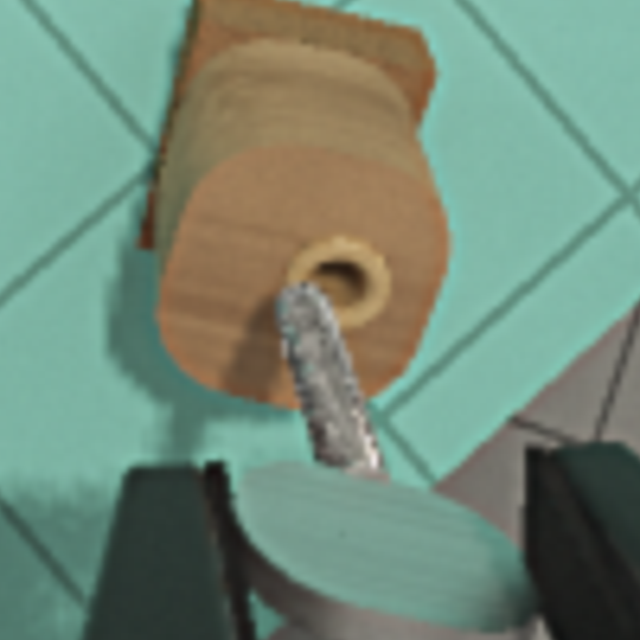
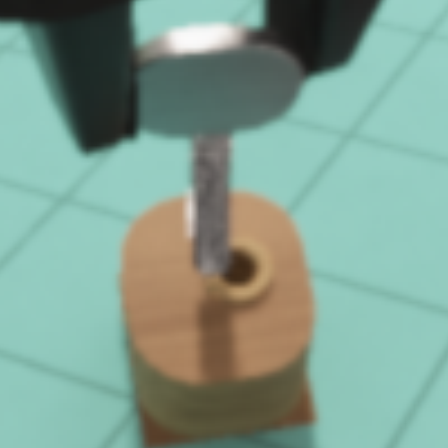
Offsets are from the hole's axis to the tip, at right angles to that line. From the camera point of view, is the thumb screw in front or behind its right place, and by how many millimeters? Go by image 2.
In front, 1 mm

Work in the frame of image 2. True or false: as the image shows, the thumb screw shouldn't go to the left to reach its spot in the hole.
True

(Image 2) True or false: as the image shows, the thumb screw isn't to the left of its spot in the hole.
False

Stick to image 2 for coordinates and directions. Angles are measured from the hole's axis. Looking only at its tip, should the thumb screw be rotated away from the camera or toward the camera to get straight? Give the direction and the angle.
Away from the camera, 8.5°

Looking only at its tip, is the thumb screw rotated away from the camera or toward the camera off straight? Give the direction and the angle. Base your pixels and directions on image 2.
Toward the camera, 8.5°
